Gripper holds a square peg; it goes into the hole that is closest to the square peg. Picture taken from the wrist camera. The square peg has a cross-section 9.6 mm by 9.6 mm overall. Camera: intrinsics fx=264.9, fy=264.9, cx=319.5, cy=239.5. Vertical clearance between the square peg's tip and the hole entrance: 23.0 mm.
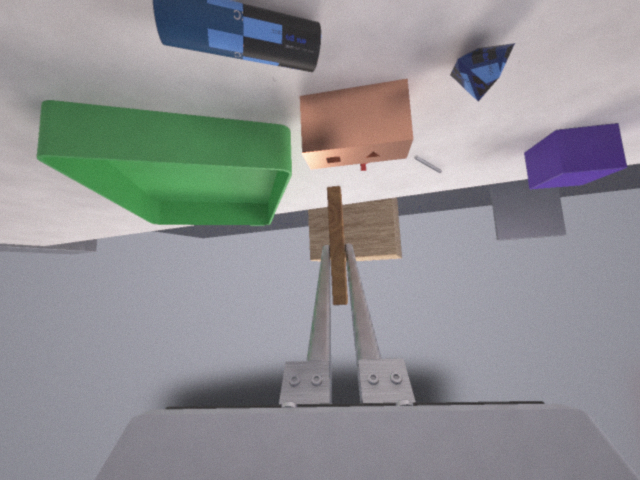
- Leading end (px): [334, 187]
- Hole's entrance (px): [333, 159]
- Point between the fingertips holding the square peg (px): [337, 246]
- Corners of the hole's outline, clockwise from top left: [325, 157], [339, 156], [341, 161], [327, 163]
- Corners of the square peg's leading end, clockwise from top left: [327, 186], [339, 185], [340, 189], [328, 190]
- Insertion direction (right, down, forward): [-0.05, -0.99, 0.13]
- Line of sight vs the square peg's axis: 72°
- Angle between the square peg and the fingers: 53°
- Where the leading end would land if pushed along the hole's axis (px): [332, 156]
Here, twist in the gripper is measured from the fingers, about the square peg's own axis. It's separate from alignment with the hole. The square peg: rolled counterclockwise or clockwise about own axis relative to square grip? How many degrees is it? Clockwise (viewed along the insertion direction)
Hard to tell from this view: somewhere between 8° clockwise and 27° counterclockwise. A closer look or another angle would help.
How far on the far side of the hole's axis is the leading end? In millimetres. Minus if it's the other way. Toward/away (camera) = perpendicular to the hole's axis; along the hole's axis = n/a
-5.9
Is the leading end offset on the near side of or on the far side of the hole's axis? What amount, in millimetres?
5.9 mm to the near side
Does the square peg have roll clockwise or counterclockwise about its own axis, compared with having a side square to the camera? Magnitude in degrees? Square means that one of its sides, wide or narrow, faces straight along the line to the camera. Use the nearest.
Unclear from this view: probably between 12° clockwise and 23° counterclockwise. I'd look again from closer, or from another side.
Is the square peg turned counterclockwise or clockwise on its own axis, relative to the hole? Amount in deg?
Hard to tell from this view: somewhere between 30° clockwise and 5° counterclockwise. A closer look or another angle would help.
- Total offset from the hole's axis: 5.9 mm
